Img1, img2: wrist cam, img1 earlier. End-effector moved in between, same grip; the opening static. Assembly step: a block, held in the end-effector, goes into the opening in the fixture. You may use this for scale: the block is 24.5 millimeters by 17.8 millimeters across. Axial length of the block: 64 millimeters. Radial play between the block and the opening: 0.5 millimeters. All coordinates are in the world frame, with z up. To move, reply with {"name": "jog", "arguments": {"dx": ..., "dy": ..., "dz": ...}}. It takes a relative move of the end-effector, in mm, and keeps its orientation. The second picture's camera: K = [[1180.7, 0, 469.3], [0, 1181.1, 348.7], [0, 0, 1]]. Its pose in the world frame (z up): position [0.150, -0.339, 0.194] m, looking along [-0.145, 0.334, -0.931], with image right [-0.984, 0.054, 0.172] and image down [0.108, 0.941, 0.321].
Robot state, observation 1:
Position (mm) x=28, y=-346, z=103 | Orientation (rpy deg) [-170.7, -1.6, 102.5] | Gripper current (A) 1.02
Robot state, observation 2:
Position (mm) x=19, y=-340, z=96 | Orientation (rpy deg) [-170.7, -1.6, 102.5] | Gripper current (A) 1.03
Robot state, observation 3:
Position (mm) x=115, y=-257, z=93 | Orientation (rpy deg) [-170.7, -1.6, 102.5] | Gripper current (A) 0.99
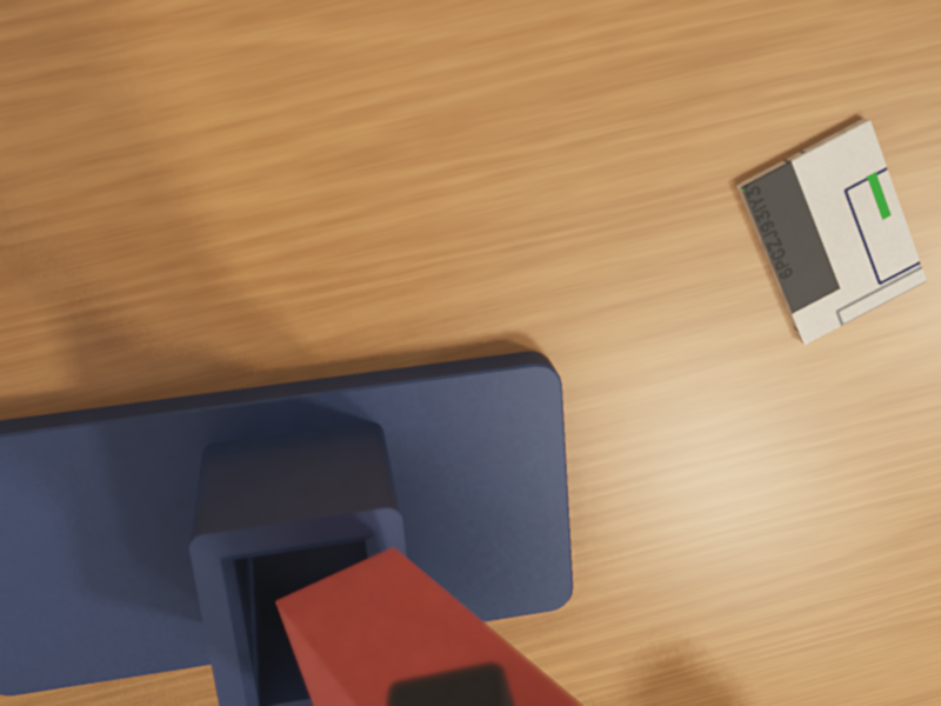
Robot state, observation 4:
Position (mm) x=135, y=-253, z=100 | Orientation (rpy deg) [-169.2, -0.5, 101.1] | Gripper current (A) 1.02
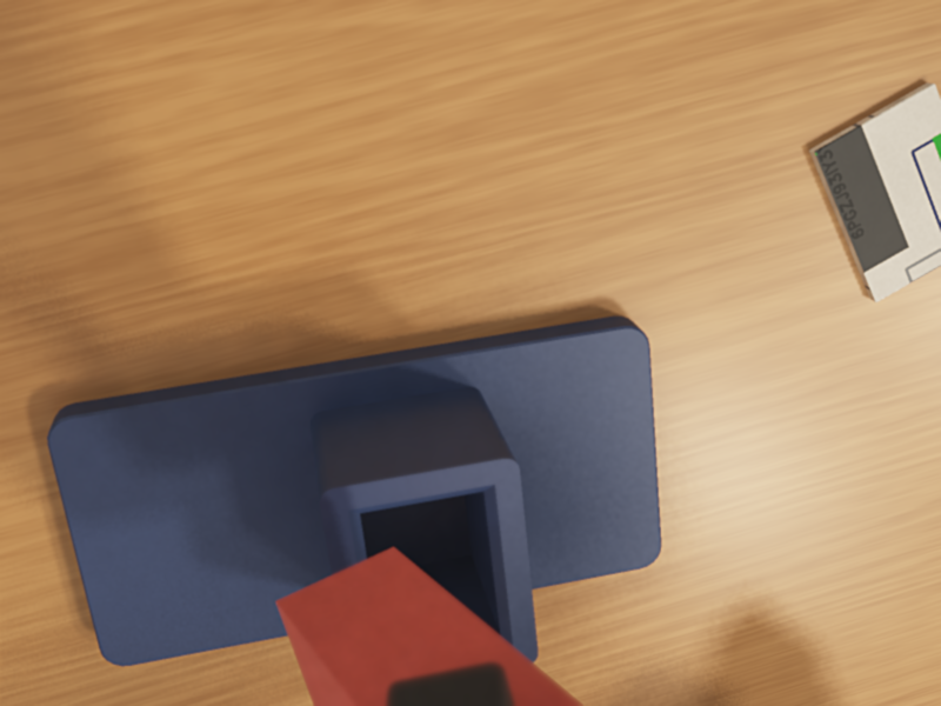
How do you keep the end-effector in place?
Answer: {"name": "jog", "arguments": {"dx": 0, "dy": 0, "dz": 0}}
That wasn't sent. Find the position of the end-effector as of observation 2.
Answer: x=19, y=-340, z=96
